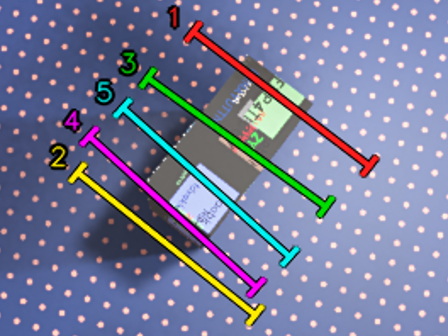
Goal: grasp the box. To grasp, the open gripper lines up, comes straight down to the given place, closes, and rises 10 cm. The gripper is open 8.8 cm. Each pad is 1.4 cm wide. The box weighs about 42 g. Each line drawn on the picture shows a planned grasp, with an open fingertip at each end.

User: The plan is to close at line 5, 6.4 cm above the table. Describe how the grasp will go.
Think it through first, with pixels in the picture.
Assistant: Open fingertips: (122, 107) and (289, 256)
Way in: clear.
The fingers overlap it by 2.3 cm from their tips.
Width at the pads: 3.0 cm
Once gripped, the pads press on it head-on.
Weight: about 42 g
Center of mass: (222, 162), 1.4 cm horizontally from the middle of where it's gripped
The pads can hold that.
Answer: It's held firmly, and lifts cleanly.
